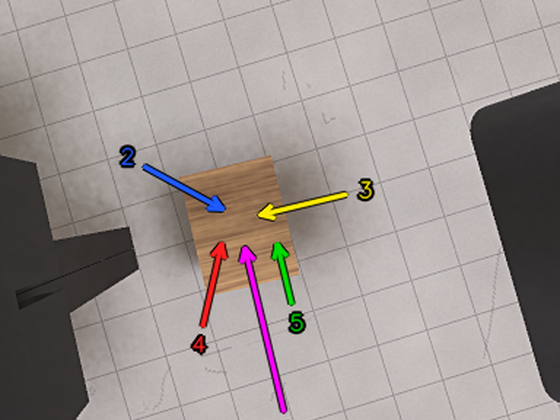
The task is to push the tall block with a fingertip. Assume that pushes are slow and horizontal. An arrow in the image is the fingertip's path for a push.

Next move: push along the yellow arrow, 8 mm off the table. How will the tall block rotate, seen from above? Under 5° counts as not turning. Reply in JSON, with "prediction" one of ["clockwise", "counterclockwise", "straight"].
{"prediction": "straight"}
